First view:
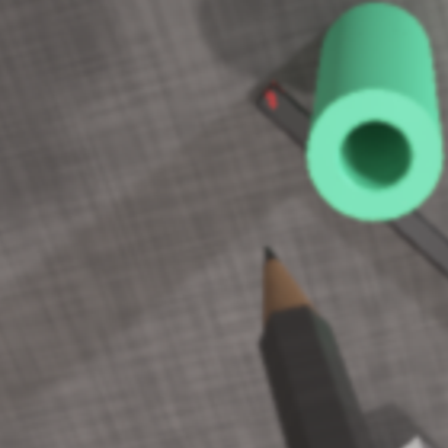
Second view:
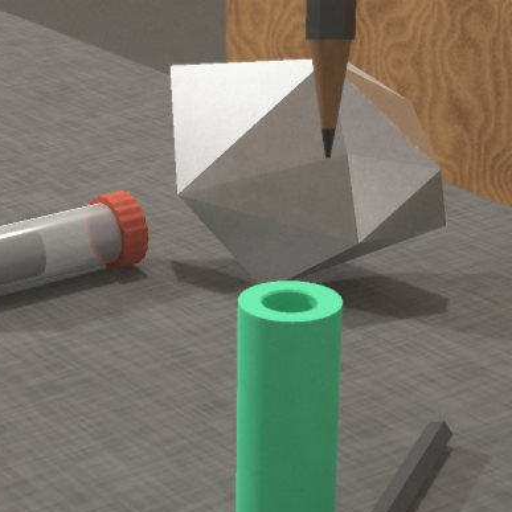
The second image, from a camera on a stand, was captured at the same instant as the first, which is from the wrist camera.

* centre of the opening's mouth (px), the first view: (375, 156)
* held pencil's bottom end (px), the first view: (267, 249)
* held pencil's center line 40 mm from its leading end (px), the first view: (315, 402)
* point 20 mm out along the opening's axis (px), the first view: (374, 199)
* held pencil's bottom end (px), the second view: (327, 157)
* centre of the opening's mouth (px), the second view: (290, 300)
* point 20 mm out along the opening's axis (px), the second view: (291, 216)
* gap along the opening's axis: 38.4 mm
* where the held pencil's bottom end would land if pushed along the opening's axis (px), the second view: (322, 327)
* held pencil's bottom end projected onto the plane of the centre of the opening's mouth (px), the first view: (283, 160)
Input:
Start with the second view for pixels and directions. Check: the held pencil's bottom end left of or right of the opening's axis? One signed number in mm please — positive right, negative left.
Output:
7.3
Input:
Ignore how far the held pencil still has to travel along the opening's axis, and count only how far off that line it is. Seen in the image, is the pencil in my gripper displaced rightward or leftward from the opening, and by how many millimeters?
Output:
Rightward, 7.3 mm
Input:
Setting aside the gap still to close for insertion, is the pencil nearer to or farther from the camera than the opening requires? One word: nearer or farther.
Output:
nearer
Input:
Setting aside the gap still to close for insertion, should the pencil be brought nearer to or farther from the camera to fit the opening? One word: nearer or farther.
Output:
farther
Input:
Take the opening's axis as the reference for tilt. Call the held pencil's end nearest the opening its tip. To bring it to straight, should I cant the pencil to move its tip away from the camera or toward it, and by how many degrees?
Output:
Tip away from the camera, 14°
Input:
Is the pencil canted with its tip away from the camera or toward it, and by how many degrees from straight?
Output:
Tip toward the camera, 14°
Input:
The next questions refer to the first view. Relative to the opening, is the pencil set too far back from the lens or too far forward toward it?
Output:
Too far back from the lens, 2.4 mm.
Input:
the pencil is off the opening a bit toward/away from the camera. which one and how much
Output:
away, 2.4 mm
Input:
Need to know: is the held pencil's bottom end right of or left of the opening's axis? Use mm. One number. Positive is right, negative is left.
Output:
-15.7
